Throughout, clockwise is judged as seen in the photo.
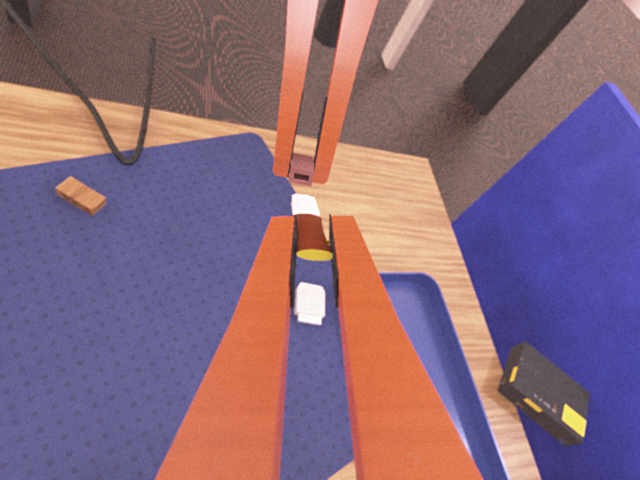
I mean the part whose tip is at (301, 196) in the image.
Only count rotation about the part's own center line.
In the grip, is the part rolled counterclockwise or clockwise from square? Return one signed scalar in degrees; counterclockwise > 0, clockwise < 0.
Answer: -8

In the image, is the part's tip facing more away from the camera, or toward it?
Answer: Away
